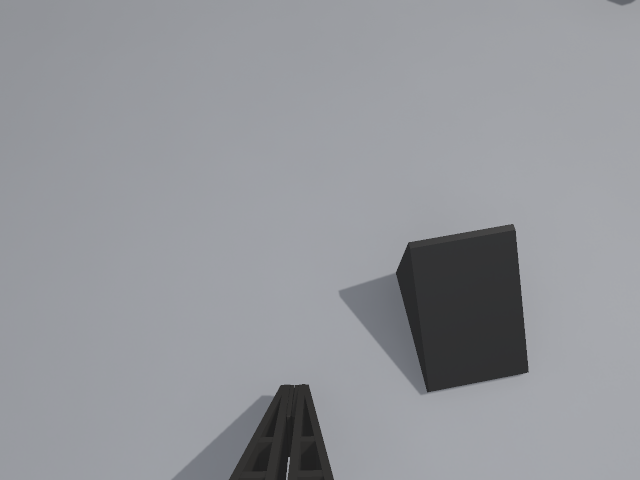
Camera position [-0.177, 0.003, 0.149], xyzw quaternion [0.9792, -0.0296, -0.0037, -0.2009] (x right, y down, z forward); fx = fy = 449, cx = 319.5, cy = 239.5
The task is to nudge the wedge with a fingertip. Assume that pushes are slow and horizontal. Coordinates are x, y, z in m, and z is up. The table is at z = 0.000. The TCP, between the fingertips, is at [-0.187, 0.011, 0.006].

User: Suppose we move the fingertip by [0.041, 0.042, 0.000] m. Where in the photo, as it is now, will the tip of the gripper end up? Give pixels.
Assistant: [413, 263]

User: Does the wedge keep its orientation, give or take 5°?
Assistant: No.

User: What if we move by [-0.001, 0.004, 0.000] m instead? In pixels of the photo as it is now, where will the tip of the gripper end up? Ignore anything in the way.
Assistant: [291, 390]

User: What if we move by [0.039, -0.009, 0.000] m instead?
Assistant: [429, 427]
